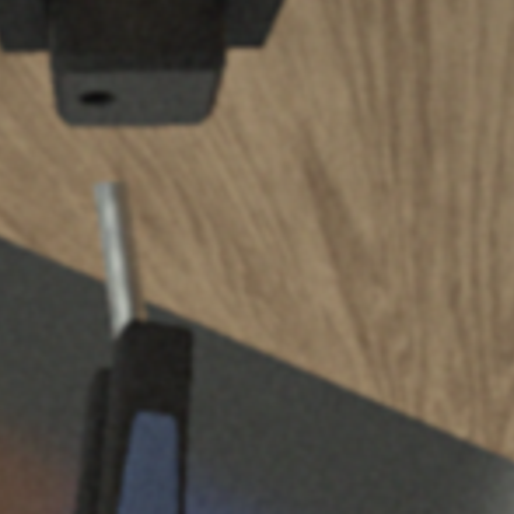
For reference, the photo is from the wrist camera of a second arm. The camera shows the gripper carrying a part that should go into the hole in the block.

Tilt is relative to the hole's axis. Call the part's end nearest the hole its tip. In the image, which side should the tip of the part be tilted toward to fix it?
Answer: Right
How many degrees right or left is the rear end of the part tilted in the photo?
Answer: 7° right.
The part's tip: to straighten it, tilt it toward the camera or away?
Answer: Away, by 15°.
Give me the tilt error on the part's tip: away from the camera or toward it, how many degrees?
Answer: Toward the camera, 15°
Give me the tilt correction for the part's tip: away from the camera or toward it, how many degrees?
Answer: Away from the camera, 15°
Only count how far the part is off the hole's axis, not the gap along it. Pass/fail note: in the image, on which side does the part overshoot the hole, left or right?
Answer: Right
